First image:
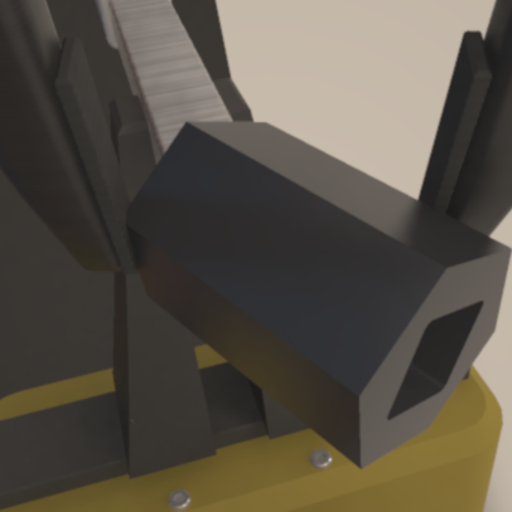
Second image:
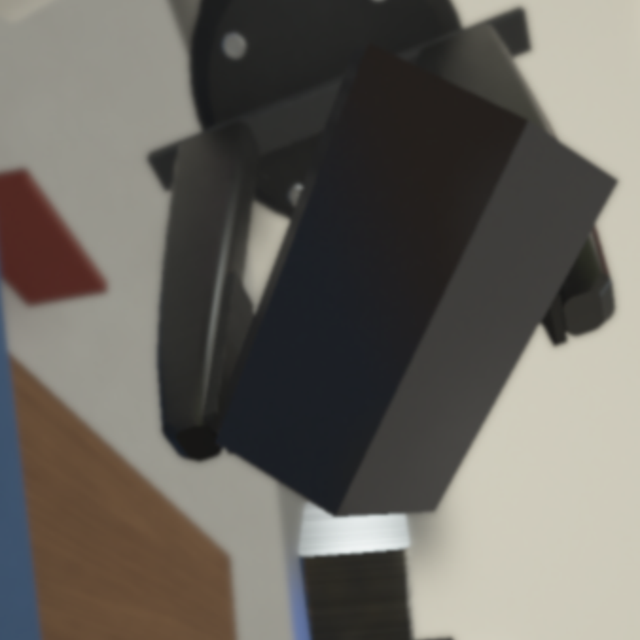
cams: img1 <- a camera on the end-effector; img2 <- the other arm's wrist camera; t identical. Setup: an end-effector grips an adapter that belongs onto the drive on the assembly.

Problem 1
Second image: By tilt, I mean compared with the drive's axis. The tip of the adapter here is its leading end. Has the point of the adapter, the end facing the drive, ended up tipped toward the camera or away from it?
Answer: Away from it
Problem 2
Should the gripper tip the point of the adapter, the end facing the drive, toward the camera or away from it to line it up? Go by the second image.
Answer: Toward the camera
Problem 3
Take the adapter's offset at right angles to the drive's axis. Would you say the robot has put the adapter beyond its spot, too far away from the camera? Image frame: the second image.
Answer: Yes
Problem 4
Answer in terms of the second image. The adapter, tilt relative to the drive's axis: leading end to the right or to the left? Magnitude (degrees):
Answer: left, 27°
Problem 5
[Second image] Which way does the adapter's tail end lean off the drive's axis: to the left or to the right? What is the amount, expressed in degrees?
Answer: right, 27°
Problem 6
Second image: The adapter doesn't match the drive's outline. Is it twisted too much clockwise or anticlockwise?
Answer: clockwise
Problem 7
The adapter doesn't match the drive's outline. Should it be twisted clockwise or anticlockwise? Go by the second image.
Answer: anticlockwise
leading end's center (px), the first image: (205, 208)
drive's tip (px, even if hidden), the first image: (211, 190)
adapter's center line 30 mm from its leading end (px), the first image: (369, 315)
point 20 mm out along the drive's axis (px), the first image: (245, 271)
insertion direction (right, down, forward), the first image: [-0.28, -0.63, 0.72]
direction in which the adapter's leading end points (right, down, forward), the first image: [-0.70, -0.48, 0.54]
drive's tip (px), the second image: (354, 523)
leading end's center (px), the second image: (327, 449)
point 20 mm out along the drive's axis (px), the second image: (339, 364)
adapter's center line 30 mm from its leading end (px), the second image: (437, 208)
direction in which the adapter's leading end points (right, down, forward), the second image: [-0.42, 0.83, 0.38]
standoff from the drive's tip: 8.6 mm
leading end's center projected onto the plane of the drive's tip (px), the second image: (333, 512)
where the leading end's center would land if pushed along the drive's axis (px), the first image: (192, 176)
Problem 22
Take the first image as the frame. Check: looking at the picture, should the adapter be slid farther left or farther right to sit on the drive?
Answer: Farther right
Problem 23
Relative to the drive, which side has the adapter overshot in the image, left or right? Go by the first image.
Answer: Left
